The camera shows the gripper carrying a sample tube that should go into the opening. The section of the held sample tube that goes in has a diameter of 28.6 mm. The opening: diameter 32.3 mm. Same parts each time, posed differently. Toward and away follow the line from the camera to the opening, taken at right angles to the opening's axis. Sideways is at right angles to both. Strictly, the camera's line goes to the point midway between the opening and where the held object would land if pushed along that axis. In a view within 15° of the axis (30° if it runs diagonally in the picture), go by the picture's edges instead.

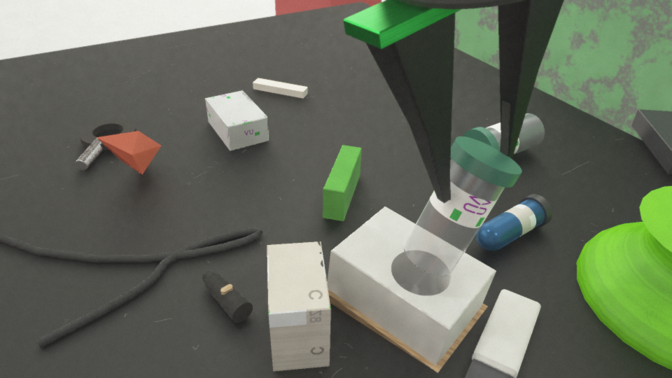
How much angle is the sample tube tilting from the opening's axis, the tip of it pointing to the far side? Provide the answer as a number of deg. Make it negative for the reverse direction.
-17
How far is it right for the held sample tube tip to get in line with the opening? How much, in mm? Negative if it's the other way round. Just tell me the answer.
-1.4
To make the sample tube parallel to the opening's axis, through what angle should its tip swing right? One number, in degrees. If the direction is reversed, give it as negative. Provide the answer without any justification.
12
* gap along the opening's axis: 8.9 mm

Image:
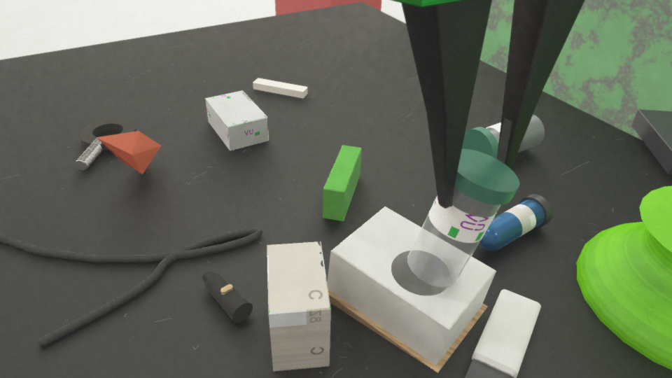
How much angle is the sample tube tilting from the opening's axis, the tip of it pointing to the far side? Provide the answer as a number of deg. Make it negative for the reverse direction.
-8
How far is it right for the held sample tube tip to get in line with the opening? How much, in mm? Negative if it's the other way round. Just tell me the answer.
-5.2
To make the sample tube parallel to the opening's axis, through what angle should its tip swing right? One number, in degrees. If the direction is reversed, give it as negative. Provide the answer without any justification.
8
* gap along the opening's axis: 4.0 mm

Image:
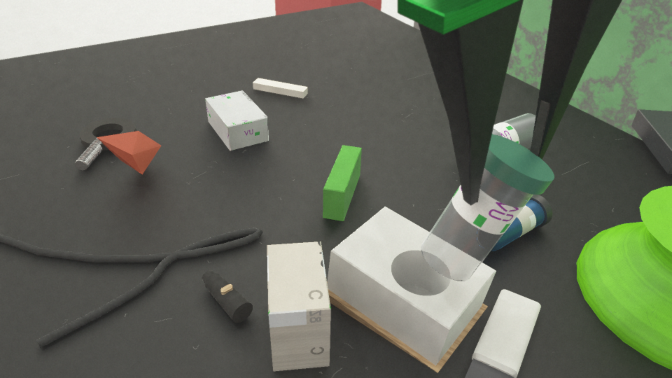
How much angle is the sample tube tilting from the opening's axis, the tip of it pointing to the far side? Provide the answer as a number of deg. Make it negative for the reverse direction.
-12
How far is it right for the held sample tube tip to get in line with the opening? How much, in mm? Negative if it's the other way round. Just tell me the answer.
-10.4
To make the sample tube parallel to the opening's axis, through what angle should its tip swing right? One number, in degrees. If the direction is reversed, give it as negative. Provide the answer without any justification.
15
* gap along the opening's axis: 19.3 mm

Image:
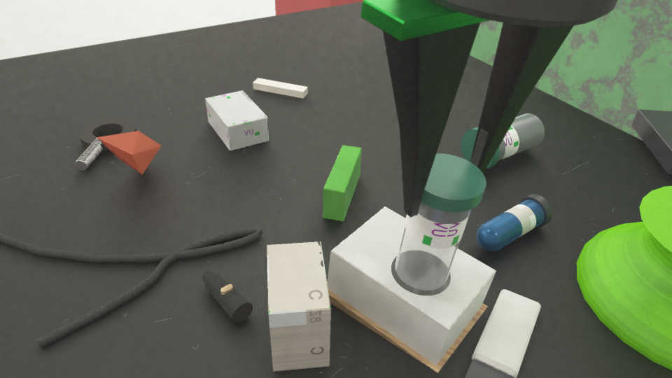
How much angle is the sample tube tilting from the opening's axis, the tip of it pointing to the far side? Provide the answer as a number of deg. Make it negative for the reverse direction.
0
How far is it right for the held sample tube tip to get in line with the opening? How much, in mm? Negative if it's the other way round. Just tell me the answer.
0.0
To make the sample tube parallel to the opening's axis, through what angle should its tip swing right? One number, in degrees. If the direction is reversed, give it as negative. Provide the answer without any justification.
0
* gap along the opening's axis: 1.1 mm

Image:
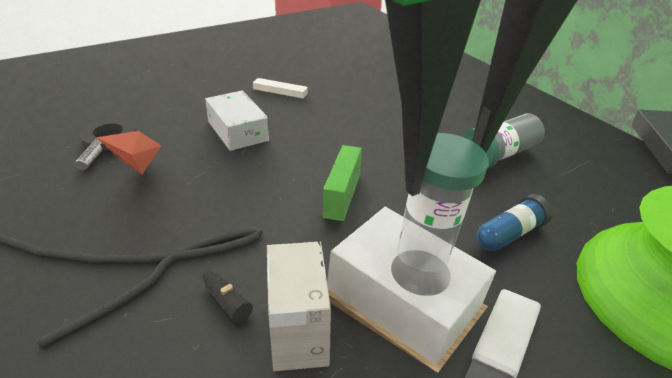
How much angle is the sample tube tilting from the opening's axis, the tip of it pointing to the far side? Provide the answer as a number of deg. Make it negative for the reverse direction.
0
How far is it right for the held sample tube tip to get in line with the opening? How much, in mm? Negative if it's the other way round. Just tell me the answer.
1.7
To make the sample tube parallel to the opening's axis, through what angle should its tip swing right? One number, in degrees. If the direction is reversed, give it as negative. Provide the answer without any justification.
0
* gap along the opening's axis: 10.0 mm

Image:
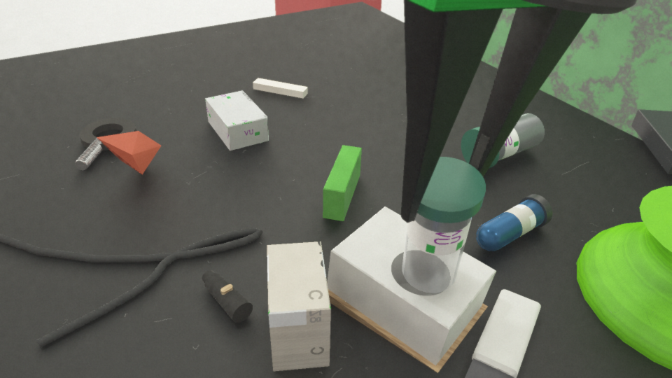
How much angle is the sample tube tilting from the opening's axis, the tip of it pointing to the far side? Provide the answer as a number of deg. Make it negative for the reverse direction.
7
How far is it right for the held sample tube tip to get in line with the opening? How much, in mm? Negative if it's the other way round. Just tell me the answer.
-4.0
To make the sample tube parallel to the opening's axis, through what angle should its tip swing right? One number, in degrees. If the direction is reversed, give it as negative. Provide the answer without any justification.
-4
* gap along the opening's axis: 5.4 mm

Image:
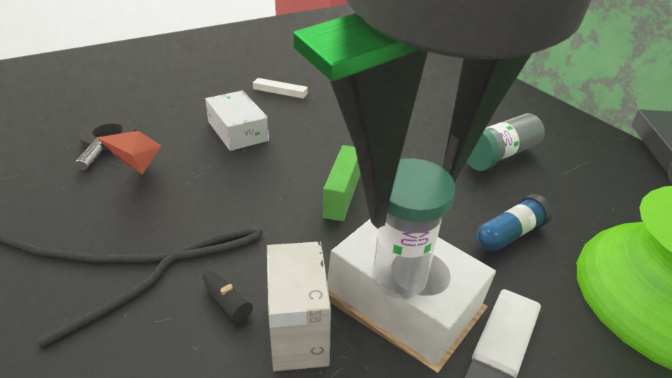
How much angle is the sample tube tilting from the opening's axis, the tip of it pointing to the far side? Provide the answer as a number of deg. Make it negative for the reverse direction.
3
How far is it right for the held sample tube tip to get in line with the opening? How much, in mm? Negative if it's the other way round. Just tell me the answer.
10.1
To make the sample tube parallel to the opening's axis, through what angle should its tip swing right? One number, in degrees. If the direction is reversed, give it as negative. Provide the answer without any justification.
-3
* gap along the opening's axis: 3.8 mm

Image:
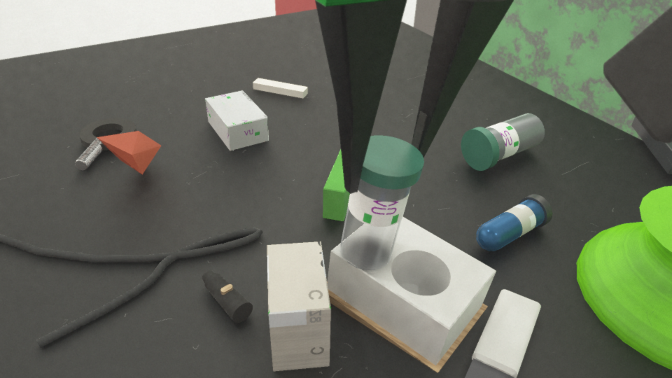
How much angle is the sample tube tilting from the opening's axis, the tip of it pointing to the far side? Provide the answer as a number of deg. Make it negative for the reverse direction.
-2
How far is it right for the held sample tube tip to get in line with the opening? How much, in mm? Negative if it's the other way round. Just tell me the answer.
31.5
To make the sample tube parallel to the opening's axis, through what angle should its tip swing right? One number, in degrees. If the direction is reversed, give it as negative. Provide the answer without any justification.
2
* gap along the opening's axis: 0.9 mm
